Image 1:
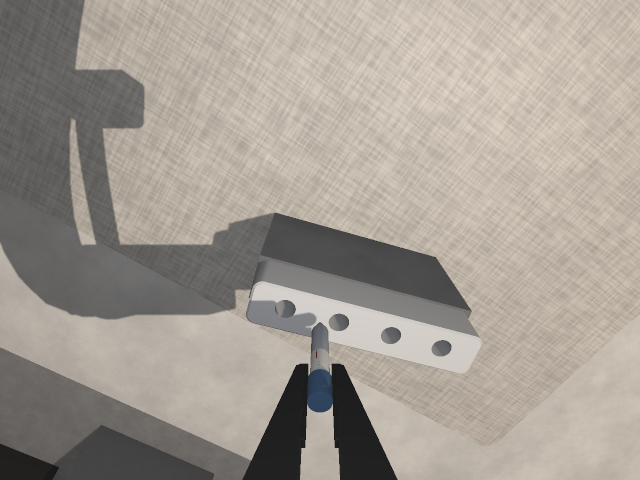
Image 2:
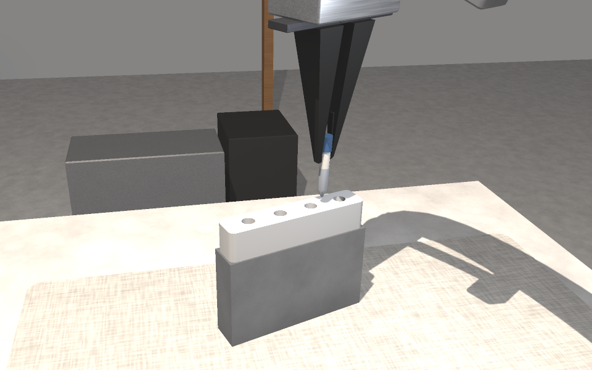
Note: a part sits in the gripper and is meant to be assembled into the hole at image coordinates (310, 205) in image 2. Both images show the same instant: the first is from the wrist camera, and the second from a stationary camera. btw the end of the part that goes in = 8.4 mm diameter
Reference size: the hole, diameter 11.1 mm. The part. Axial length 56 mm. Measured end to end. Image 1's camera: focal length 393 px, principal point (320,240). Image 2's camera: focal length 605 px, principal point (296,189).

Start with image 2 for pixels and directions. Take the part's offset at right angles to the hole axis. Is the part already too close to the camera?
No
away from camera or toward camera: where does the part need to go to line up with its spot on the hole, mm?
toward camera, 5.6 mm
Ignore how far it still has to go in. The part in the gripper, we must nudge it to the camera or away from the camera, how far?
To the camera, 5.6 mm.
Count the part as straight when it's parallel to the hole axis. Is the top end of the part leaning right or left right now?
Right
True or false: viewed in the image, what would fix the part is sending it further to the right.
False
